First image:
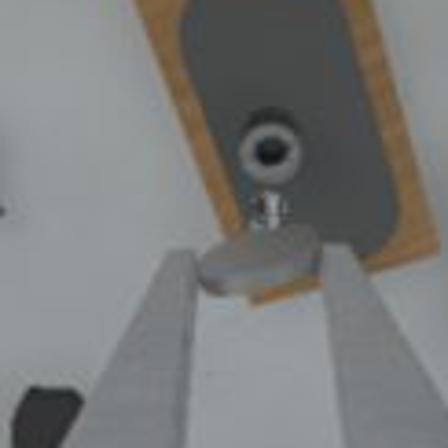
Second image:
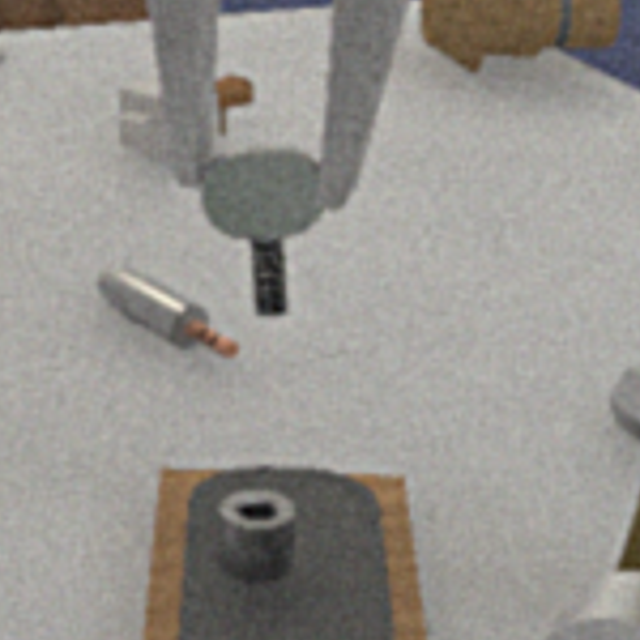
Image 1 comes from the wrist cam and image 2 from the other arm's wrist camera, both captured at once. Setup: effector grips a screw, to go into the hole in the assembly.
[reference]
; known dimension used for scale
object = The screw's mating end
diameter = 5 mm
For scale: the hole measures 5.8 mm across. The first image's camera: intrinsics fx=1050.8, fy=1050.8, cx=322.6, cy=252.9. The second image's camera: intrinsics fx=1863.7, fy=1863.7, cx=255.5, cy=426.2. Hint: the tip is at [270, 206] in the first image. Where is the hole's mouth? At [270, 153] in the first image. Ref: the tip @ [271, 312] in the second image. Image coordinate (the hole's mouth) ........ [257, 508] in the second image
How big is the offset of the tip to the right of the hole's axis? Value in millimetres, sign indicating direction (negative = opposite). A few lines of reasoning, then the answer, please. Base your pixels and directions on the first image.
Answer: Tip at [270, 206], hole at [270, 153]
Gap along the axis ≈ 30.0 mm
Pushed straight in, it lands at [270, 135]
Its miss has a component of 0.7 px left
Scale that way ≈ 5.64 px/mm
Offset = 0.7 / 5.64 = 0.1 mm
So: -0.1
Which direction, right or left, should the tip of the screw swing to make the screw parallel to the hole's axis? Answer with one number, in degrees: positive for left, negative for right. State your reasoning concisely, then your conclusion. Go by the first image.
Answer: Tip at [270, 206]
20 mm back along its center line: [256, 268]
If it were straight, that would be at [270, 269]
The difference has a component of 14.3 px left
At about 7.45 px/mm, that's 14.3 / 7.45 = 1.9 mm
Its back end leans asin(1.9 / 20) = 5° that way, so its tip points right
So: 5
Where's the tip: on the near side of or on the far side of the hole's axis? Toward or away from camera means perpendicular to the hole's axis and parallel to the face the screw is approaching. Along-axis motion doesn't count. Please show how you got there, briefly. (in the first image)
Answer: The first image: tip at [270, 206], hole at [270, 153]
The second image: tip at [271, 312], hole at [257, 508]
Let g be the gap along the axis, d the offset away from the first image's camera, and s the offset to the right in the first image
s ≈ -0.1 mm
In the first image it looks 8.0 mm out along the axis: 0.37 g + 0.93 d = 8.0
In the second image it looks 27.7 mm out along the axis: 0.87 g - 0.47 d - 0.14 s = 27.7
Solving: g = 30.0 mm, d = -3.3 mm
So: near side
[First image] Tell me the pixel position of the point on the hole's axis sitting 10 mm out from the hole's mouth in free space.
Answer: [271, 175]
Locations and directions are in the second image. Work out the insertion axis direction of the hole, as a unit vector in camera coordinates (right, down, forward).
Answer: [-0.03, 0.89, 0.46]
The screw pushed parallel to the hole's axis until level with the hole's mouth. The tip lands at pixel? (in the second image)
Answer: [263, 498]
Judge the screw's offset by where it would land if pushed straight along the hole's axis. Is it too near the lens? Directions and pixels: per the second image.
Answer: No
